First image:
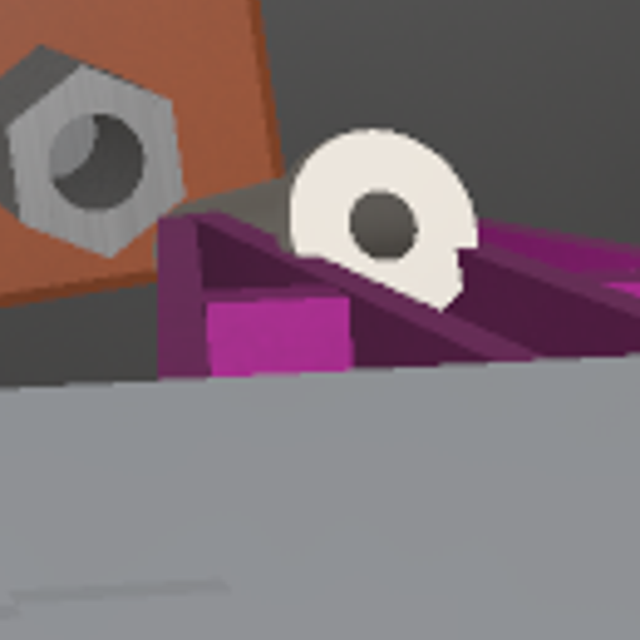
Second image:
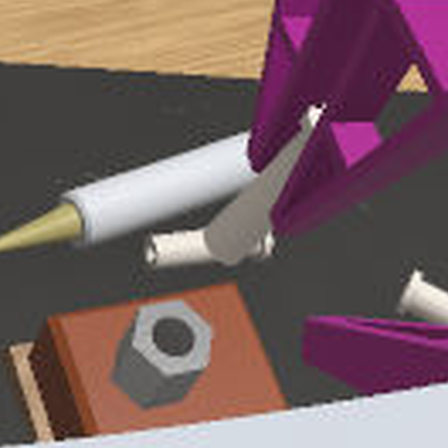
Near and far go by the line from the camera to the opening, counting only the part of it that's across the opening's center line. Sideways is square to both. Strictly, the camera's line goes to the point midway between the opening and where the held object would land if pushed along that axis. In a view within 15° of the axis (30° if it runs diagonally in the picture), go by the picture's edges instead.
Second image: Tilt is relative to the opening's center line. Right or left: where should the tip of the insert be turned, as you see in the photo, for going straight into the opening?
right

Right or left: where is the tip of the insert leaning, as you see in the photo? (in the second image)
left

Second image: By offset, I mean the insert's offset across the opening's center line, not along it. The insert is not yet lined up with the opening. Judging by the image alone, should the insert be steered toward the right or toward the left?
Toward the right

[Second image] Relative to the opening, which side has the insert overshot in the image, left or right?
Left

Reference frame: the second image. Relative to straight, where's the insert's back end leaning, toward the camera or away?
It's leaning away from the camera.

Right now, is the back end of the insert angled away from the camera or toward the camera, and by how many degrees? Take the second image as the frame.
Away from the camera, 12 degrees

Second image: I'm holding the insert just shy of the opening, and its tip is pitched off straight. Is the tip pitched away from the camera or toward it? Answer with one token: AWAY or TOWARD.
TOWARD
